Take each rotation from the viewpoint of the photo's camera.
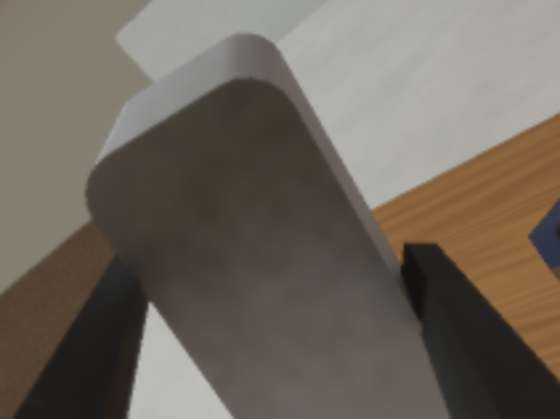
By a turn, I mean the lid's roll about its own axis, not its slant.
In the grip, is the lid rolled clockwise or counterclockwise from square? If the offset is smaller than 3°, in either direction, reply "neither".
counterclockwise
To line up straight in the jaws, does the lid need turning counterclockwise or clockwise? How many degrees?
clockwise, 31°
